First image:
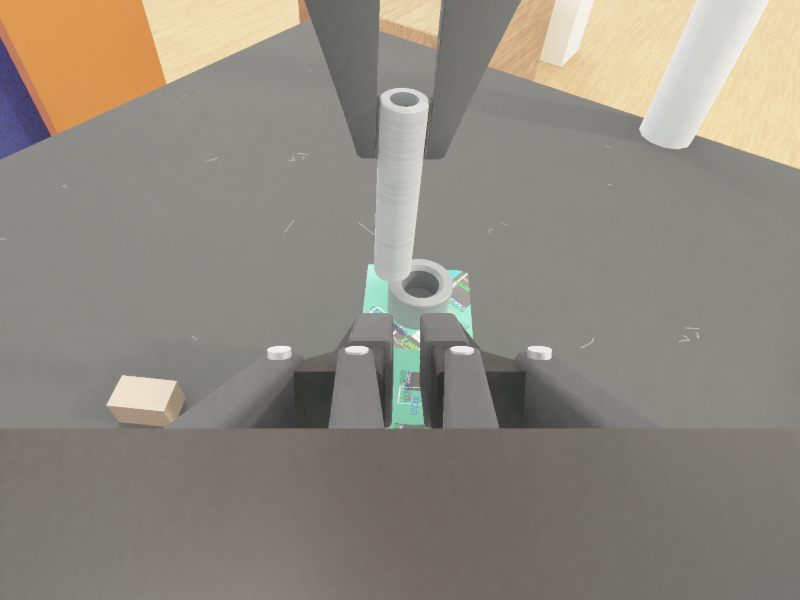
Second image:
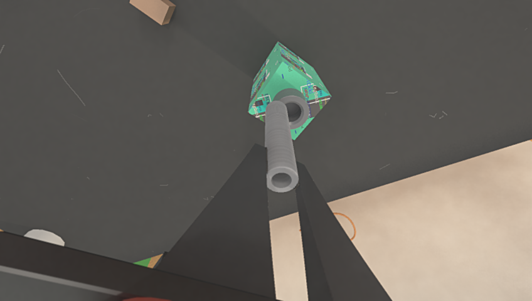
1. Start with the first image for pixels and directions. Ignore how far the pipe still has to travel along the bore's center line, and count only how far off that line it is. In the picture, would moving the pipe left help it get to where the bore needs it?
No
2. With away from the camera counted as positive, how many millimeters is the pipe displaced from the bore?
-2 mm
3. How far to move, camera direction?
2 mm away from the camera.
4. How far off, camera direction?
2 mm too close to the camera.
